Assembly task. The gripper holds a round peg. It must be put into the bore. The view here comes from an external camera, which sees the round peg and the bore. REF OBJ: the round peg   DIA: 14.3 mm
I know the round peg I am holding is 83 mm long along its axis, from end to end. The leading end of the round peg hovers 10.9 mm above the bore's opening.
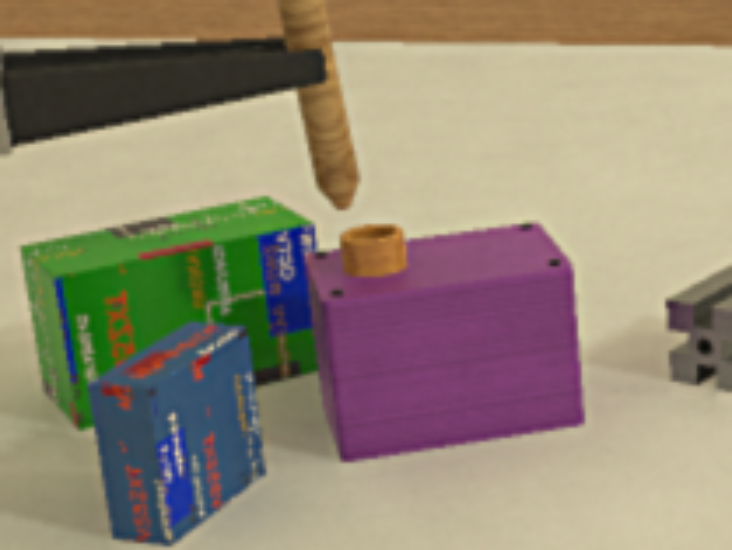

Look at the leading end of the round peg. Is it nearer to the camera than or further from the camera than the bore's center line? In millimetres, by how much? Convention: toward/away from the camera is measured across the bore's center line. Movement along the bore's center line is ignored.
Unclear from this view: probably between 19.0 mm nearer and 2.0 mm nearer. A closer look or another angle would help.
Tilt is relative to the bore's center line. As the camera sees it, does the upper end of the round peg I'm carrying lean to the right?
No
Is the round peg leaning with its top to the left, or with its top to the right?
Top to the left
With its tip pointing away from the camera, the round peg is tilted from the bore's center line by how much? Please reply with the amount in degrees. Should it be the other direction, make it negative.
0.8
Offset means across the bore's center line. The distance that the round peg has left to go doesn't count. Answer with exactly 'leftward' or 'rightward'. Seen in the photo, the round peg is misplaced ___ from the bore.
leftward
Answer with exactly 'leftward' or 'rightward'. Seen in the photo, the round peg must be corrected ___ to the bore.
rightward
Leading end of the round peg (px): [343, 208]
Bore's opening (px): [371, 232]
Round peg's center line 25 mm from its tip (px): [328, 134]
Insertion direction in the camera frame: [0.07, 0.94, 0.32]
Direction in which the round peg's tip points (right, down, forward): [0.16, 0.93, 0.34]
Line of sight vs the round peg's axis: 73.8 deg
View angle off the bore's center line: 73.8 deg
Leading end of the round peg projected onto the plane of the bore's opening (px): [347, 240]
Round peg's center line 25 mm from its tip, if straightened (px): [335, 133]
